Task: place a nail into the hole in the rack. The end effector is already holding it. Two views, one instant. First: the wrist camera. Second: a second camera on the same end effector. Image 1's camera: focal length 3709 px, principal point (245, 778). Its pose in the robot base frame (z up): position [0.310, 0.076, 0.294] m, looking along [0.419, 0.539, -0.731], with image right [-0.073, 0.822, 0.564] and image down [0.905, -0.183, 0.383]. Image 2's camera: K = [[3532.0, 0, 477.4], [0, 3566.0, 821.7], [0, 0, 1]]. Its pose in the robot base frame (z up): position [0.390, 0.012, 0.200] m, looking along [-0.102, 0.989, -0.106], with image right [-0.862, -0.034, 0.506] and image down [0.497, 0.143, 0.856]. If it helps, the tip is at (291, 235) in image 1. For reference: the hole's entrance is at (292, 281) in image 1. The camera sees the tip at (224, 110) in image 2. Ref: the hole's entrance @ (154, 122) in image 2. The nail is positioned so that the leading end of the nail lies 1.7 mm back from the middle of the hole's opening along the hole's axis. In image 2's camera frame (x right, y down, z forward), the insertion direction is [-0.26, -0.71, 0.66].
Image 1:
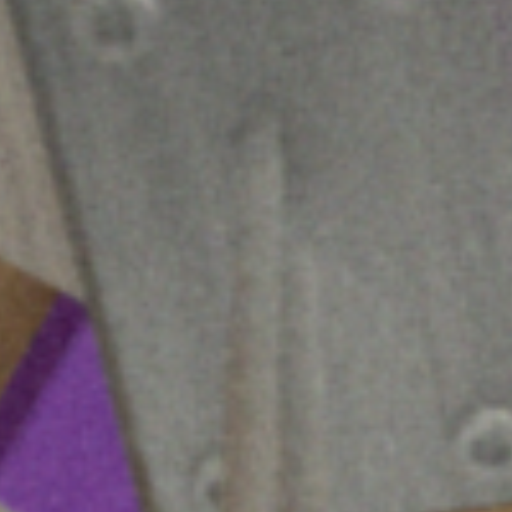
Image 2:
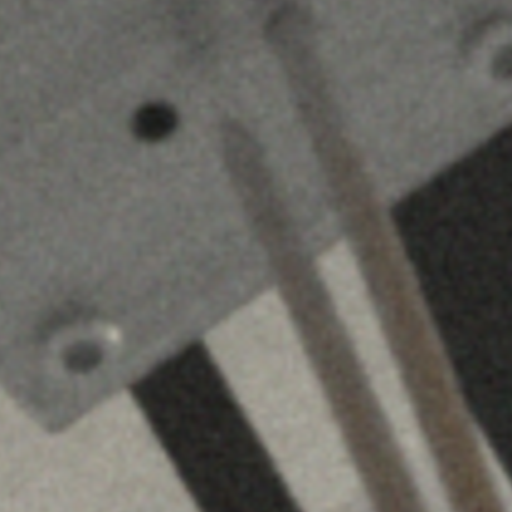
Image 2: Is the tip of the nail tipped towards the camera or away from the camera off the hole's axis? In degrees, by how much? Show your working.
Tip at (224, 110)
20 mm back along its center line: (331, 353)
If it were straight, that would be at (312, 353)
The difference has a component of 6.8 px away from the camera
At about 16.0 px/mm, that's 6.8 / 16.0 = 0.4 mm
Its tail end leans asin(0.4 / 20) = 1° that way, so its tip points towards the camera
Final answer: Towards, 1 degree

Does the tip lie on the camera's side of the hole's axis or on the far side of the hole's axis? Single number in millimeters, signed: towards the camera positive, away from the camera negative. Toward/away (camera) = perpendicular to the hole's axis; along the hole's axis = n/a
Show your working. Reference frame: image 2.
Image 2: tip at (224, 110), hole at (154, 122)
Image 1: tip at (291, 235), hole at (292, 281)
Let g be the gap along the axis, d the offset away from image 2's camera, and s the offset to the right in image 2
s ≈ 3.6 mm
In image 2 it looks 0.6 mm out along the axis: 0.6 g + 0.8 d - 0.01 s = 0.6
In image 1 it looks -0.1 mm across the axis (right is positive): 0.99 d + 0.11 s = -0.1
Solving: g = 1.7 mm, d = -0.5 mm
Final answer: +0.5
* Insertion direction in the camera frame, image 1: [0.02, -0.59, 0.81]
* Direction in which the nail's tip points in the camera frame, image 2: [-0.30, -0.71, 0.64]
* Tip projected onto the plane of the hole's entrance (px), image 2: (217, 91)
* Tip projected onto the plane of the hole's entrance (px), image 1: (291, 219)

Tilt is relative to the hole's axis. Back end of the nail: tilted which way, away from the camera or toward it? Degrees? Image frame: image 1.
Toward the camera, 2°

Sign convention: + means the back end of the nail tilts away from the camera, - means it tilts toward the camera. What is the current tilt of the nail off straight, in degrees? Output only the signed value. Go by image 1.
-2
